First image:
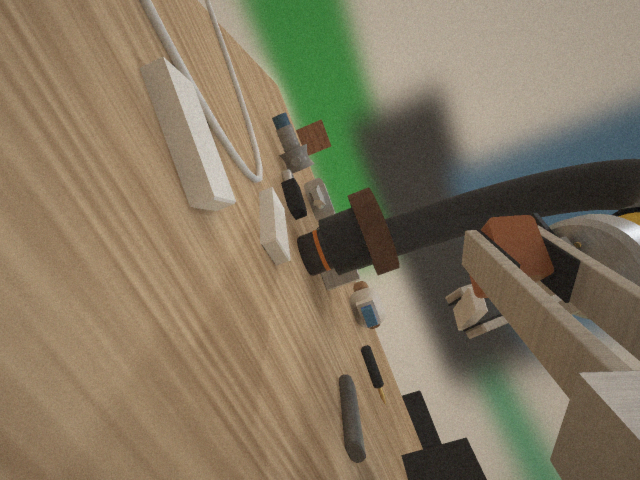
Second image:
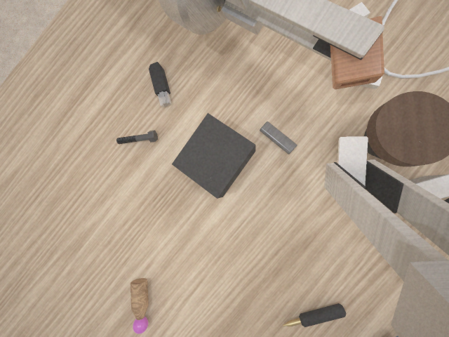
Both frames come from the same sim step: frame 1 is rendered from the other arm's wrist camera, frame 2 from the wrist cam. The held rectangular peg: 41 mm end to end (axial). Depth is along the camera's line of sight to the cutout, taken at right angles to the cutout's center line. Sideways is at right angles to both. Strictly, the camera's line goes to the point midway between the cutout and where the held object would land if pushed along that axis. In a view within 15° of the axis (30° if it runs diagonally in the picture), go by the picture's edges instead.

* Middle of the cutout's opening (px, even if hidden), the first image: (488, 273)
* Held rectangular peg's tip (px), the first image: (478, 298)
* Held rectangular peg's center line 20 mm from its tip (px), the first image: (469, 309)
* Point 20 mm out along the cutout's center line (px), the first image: (474, 285)
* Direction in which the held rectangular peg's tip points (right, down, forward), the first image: [-0.14, -0.53, -0.84]
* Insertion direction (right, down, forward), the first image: [-0.10, -0.44, -0.89]
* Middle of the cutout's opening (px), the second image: (355, 83)
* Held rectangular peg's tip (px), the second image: (352, 137)
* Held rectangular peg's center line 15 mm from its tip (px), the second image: (351, 160)
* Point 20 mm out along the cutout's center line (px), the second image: (356, 113)
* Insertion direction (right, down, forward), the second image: [-0.09, -0.99, -0.06]
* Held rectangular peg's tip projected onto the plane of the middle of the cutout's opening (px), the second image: (349, 81)
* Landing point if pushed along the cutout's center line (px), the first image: (503, 280)
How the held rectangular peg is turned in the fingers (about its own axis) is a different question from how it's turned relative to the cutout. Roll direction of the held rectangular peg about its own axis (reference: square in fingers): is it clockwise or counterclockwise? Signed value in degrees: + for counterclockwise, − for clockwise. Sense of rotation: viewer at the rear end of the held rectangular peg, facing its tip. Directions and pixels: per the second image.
19
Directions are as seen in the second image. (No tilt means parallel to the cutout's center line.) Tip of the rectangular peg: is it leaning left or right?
Right.
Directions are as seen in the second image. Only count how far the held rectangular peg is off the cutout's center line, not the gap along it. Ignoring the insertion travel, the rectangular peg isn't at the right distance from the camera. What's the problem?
It's too close to the camera.
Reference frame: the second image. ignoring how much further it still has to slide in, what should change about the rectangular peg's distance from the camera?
make it farther
